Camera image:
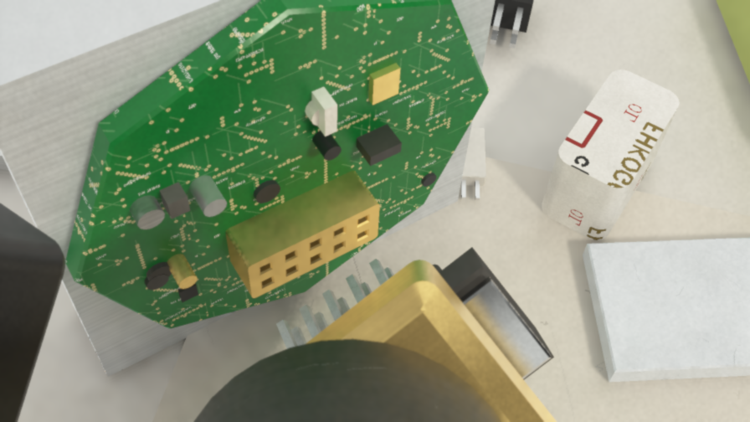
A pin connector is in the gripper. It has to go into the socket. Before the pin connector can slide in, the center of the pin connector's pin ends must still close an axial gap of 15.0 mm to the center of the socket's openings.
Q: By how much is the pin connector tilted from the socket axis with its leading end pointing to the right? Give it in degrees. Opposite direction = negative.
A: 7
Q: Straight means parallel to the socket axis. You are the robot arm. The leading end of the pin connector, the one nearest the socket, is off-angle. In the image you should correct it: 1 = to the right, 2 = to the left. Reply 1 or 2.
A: 2
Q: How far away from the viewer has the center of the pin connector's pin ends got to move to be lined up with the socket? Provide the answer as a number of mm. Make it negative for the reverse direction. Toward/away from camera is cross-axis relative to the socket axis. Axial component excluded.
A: -0.3
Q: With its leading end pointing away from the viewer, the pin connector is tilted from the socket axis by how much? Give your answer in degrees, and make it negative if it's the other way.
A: 2
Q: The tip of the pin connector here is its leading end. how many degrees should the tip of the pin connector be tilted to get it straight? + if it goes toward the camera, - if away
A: +2°
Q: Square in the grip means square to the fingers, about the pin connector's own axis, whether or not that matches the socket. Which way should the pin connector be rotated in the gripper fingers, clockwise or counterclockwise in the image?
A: Clockwise
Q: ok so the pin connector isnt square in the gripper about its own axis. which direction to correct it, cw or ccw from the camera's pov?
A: cw
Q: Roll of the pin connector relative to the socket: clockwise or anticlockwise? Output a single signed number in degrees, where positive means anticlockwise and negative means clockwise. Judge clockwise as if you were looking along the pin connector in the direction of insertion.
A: 28
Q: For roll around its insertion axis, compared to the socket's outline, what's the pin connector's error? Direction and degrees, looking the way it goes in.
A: Counterclockwise 28°
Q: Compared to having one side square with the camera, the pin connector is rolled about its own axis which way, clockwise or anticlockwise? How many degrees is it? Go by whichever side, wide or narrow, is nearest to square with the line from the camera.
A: 17° anticlockwise
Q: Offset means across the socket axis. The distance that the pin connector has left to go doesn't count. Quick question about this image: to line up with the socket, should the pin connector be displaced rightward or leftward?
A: It should be displaced rightward.
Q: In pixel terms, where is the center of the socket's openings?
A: (315, 251)
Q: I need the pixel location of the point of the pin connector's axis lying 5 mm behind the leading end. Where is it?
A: (340, 310)
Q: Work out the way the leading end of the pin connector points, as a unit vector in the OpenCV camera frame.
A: [-0.40, -0.77, 0.50]
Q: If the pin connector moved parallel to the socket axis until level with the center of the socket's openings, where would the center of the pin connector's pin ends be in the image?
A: (308, 257)
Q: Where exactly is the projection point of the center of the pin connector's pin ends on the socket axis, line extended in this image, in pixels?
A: (341, 290)
